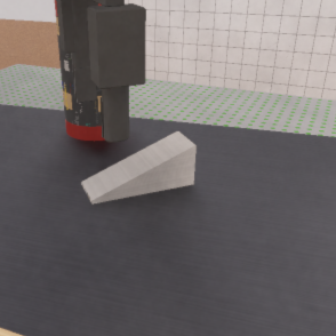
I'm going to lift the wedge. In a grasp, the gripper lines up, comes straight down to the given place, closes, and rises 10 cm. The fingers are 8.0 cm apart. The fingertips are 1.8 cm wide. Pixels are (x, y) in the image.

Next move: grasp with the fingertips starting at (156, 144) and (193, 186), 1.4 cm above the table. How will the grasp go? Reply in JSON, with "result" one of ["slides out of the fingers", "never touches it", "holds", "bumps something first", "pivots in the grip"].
{"result": "holds"}
